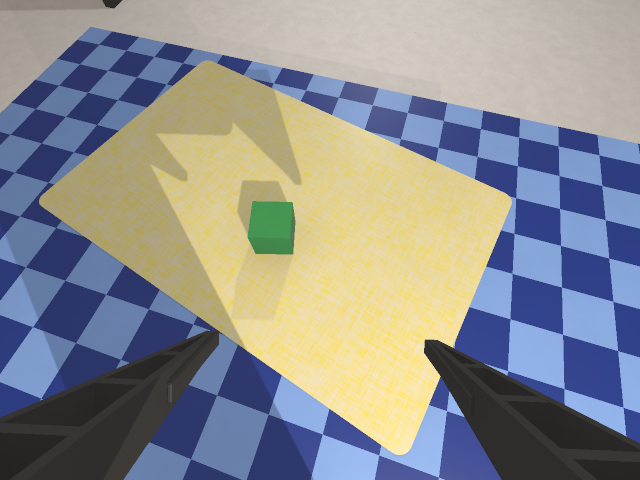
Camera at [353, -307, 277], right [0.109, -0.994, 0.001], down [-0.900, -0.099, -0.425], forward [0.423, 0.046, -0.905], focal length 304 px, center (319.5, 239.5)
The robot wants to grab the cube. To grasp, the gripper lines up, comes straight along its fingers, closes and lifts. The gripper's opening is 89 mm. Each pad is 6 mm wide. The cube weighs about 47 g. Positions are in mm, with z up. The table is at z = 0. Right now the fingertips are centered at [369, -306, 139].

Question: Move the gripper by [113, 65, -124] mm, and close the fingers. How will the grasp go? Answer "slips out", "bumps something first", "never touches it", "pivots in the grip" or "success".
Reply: success

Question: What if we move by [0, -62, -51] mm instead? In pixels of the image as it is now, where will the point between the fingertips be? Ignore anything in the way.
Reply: [427, 365]

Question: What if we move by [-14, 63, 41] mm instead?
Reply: [108, 350]

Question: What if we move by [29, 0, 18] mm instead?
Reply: [328, 265]

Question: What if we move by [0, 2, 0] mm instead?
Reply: [317, 341]

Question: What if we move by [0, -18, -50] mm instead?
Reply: [351, 355]

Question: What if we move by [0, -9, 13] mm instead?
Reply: [344, 340]

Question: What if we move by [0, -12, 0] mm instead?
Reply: [348, 344]
